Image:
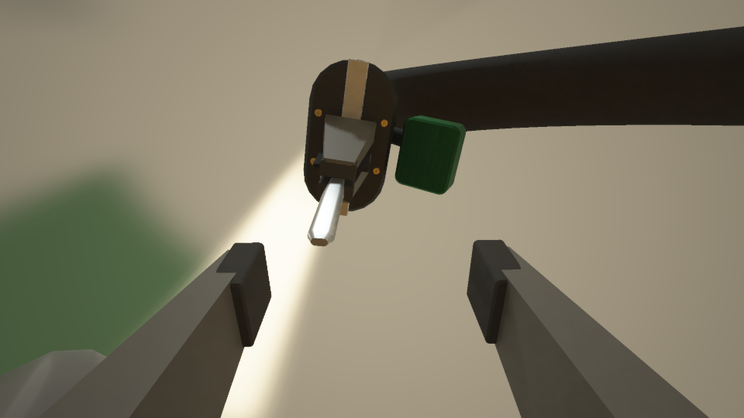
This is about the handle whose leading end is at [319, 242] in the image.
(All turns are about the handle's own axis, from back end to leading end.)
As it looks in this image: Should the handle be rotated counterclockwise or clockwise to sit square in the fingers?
Clockwise
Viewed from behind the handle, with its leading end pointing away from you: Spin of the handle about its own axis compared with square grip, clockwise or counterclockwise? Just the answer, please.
Clockwise
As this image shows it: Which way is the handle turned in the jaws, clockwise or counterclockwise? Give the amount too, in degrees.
Counterclockwise, 4.3°
